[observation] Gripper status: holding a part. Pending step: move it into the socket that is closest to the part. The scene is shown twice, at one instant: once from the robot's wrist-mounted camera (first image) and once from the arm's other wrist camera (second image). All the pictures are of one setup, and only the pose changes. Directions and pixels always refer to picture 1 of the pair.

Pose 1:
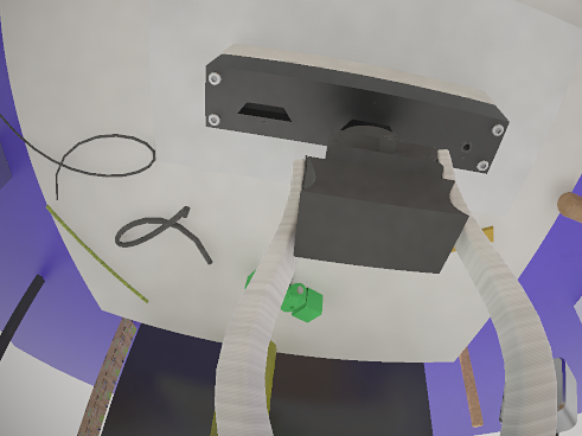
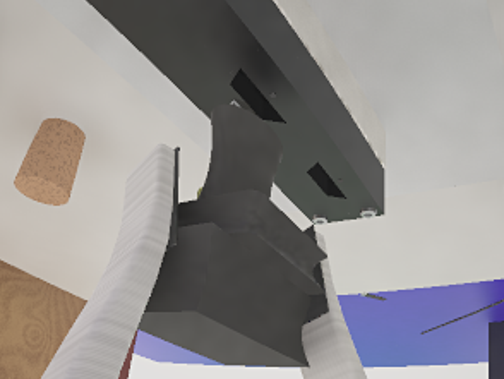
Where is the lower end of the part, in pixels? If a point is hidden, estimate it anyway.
[370, 134]

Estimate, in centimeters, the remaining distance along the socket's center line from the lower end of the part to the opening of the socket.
0.6 cm

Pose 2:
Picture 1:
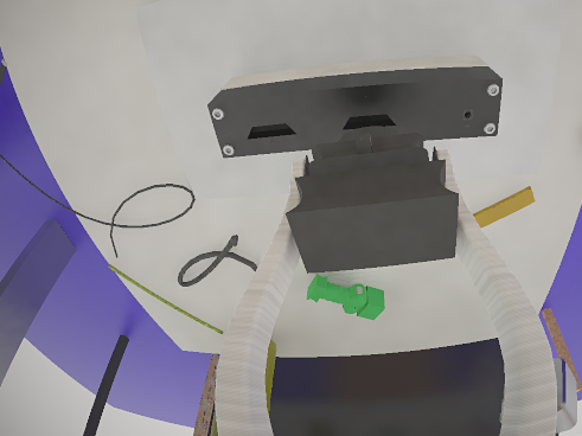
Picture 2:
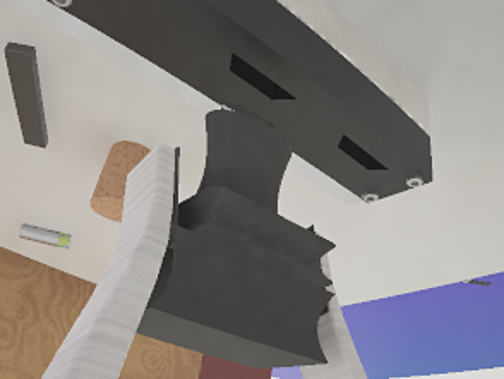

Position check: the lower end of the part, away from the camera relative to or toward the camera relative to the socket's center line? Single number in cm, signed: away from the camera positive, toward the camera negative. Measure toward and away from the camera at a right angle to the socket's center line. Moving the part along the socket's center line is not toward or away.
0.0

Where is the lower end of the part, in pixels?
[369, 134]

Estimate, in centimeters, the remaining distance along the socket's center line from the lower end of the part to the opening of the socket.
1.4 cm

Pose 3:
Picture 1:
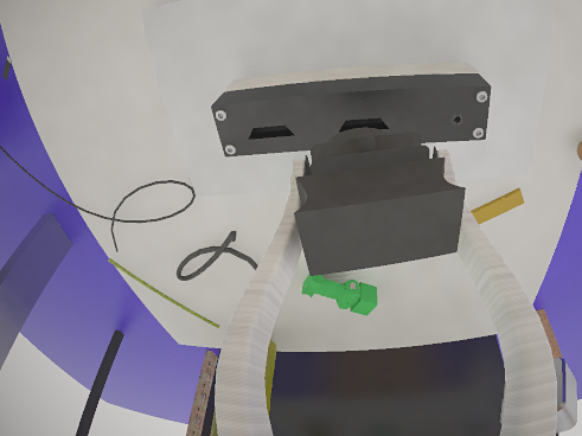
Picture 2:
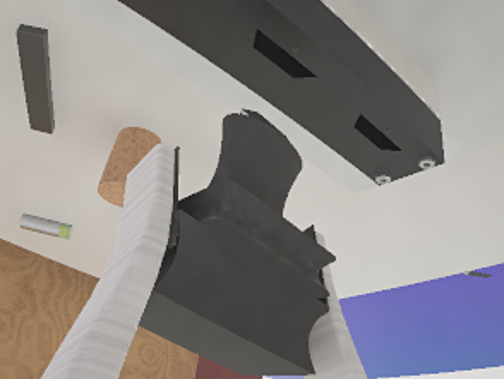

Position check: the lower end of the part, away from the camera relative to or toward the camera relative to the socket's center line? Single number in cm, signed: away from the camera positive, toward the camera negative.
-0.5

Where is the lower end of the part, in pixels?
[356, 136]

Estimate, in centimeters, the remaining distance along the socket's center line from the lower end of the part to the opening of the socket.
2.3 cm

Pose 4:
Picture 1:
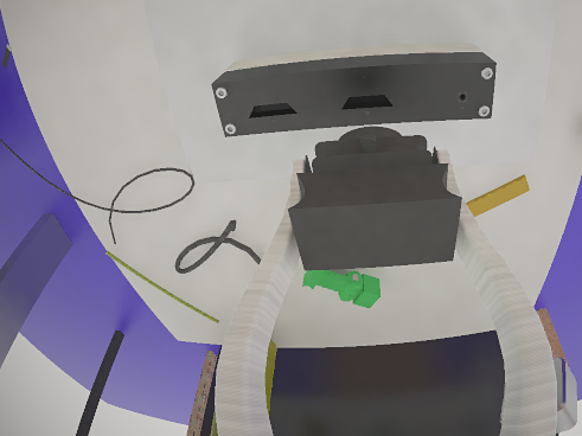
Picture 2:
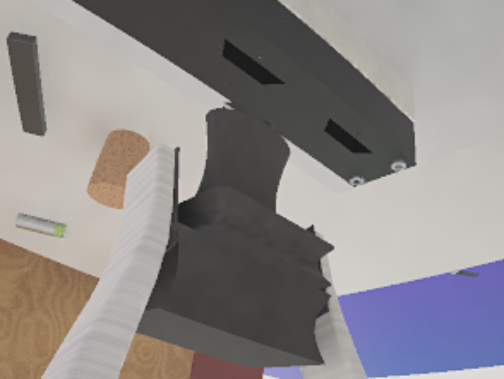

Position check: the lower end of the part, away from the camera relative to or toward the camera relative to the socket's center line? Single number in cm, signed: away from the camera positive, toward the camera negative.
0.7

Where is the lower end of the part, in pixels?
[369, 134]

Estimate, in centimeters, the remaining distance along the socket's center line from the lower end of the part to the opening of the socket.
2.5 cm
